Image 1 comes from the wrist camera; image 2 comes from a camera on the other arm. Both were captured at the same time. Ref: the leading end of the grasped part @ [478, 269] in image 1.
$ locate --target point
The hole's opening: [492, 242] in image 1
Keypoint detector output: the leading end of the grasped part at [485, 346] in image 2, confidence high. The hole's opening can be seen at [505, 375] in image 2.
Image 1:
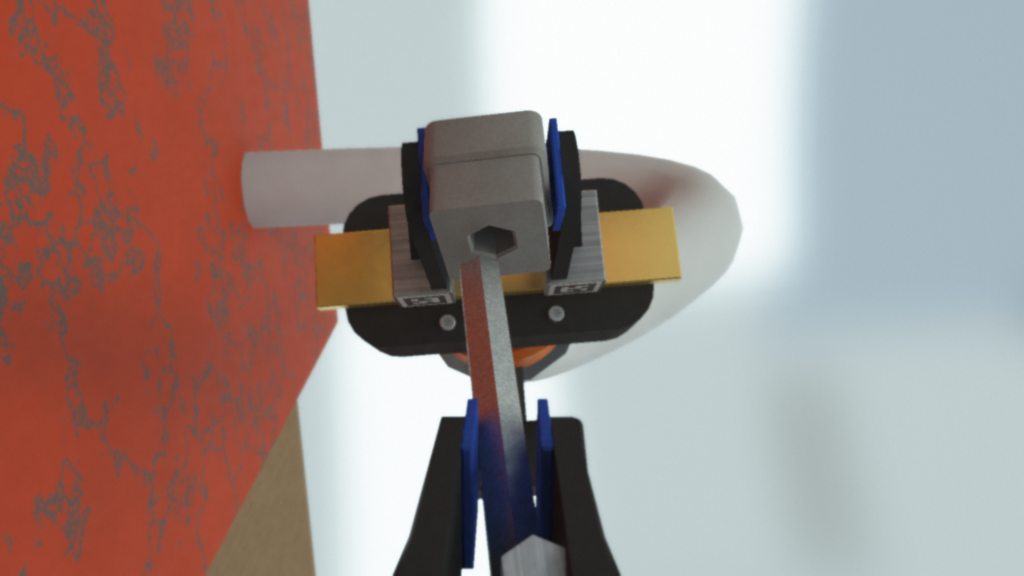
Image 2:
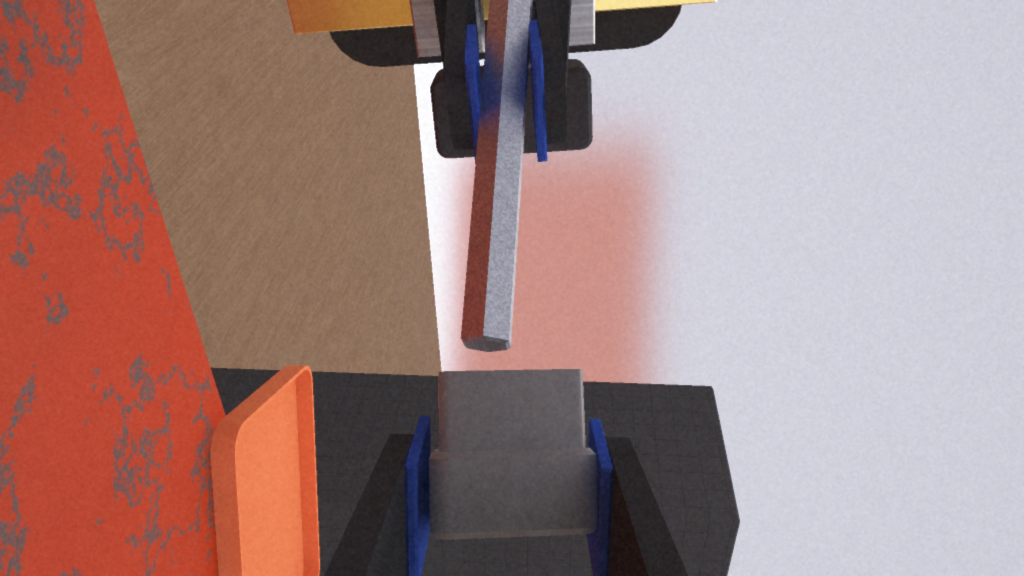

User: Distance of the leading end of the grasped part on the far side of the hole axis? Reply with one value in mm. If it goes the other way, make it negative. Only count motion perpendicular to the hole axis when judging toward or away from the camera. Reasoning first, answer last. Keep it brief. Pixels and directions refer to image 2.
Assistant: Image 2: tip at [485, 346], hole at [505, 375]
Image 1: tip at [478, 269], hole at [492, 242]
Let g be the gap along the axis, d the offset away from image 2's camera, and s the offset to the right in image 2
s ≈ -3.1 mm
In image 2 it looks 4.8 mm out along the axis: 1.0 g - 0.07 d = 4.8
In image 1 it looks 5.4 mm out along the axis: 0.79 g - 0.61 d - 0.03 s = 5.4
Solving: g = 4.6 mm, d = -2.7 mm
=> -2.7

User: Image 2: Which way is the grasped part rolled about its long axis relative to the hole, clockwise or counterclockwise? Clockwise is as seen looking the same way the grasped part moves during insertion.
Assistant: clockwise

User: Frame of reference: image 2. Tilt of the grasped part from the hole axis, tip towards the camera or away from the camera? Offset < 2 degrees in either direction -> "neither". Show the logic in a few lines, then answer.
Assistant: Tip at [485, 346]
50 mm back along its center line: [505, 81]
If it were straight, that would be at [480, 59]
The difference has a component of 19.1 px away from the camera
At about 2.55 px/mm, that's 19.1 / 2.55 = 7.5 mm
Its back end leans asin(7.5 / 50) = 9° that way, so its tip points towards the camera
=> towards

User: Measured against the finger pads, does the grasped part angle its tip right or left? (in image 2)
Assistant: left
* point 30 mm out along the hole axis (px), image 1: [496, 373]
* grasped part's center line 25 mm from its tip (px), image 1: [491, 367]
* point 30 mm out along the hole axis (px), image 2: [501, 200]
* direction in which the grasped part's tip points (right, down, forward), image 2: [-0.06, 0.94, -0.33]
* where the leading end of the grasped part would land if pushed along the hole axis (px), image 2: [486, 374]
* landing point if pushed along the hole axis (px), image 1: [478, 251]

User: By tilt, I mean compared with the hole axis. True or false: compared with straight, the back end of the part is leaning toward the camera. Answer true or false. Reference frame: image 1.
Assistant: true

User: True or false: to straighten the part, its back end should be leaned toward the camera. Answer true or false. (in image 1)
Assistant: false
